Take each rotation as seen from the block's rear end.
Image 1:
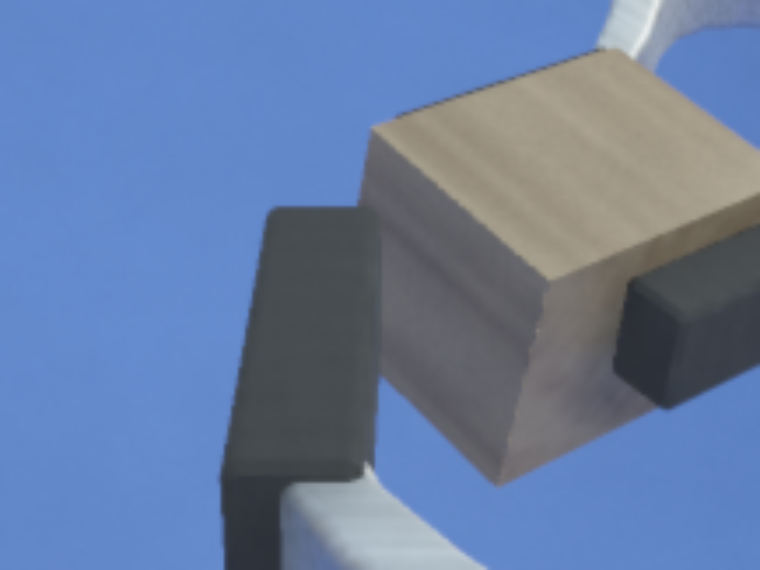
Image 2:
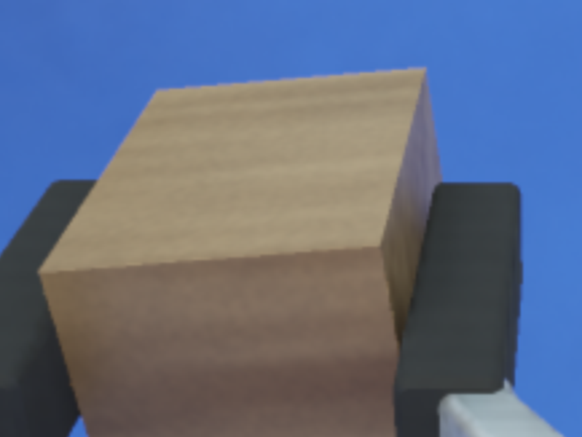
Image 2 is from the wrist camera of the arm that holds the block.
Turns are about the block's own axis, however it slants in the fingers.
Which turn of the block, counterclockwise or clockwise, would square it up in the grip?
Clockwise
